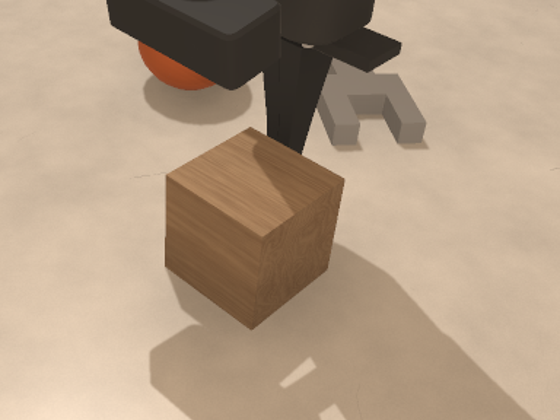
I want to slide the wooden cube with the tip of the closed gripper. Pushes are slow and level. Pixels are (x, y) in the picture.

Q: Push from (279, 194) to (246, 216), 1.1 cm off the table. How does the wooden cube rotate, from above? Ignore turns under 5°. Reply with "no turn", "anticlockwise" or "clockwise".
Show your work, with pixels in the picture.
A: In the picture, it goes mostly left.
The center of mass is at (250, 224). Projected to the push's height, it's at (248, 251).
The push's line passes above the center of mass.
Pushing left, above the center of mass, turns it counterclockwise.
Answer: anticlockwise
